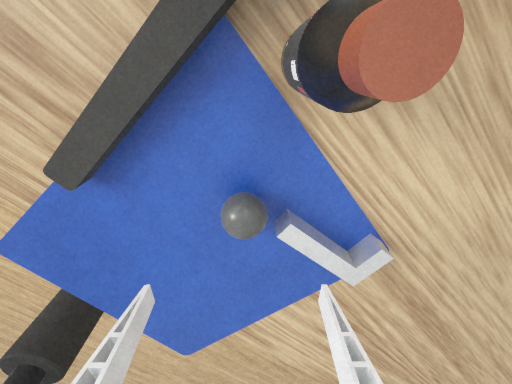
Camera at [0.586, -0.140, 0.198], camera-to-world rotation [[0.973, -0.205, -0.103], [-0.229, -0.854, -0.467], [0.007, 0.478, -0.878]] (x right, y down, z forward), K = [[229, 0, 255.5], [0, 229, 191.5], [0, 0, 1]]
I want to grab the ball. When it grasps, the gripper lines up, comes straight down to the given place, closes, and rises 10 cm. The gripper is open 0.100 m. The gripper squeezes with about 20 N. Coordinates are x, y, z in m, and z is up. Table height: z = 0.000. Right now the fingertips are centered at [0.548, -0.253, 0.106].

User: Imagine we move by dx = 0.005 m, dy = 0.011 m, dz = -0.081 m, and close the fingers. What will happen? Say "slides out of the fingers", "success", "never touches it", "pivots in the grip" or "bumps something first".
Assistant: success
